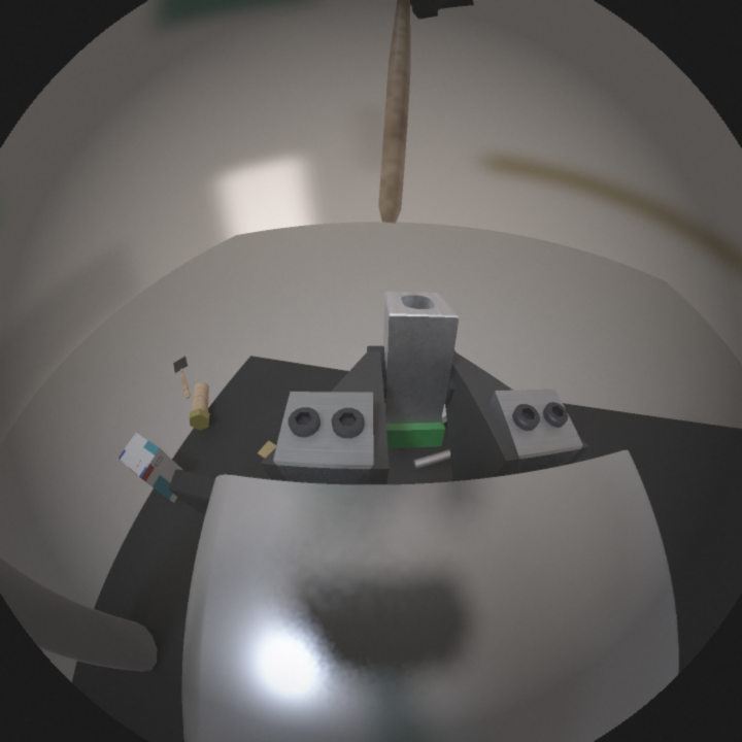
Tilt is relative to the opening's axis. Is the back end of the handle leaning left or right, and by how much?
Right, 3°
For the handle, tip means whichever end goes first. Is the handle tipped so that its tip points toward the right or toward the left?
Its tip points toward the left.
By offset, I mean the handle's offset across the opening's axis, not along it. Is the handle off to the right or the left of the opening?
It's off to the left.
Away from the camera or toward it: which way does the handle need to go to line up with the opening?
away
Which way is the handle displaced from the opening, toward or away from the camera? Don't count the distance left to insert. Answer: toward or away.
toward
